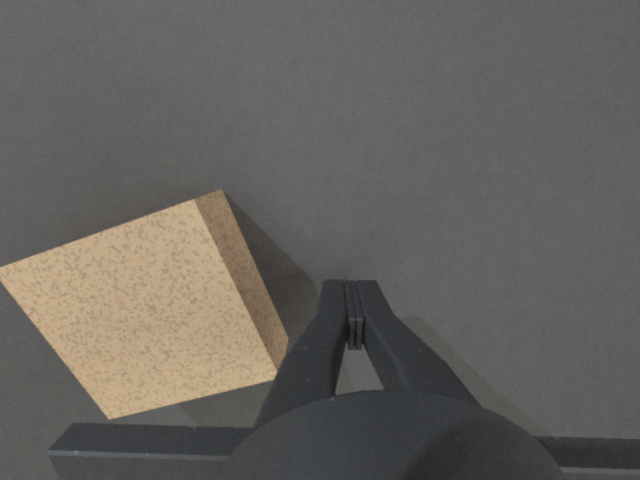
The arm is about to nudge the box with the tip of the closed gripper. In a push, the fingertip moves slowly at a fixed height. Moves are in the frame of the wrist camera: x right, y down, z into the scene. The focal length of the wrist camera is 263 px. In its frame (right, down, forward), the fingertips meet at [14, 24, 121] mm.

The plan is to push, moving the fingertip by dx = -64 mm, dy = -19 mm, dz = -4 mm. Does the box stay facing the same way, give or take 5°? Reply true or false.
false

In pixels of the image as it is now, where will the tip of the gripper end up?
[207, 252]

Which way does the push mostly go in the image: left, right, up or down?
left

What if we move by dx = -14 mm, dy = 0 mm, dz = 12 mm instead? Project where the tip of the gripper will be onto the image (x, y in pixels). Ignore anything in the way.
[319, 288]

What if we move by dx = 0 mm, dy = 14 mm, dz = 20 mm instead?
[345, 312]
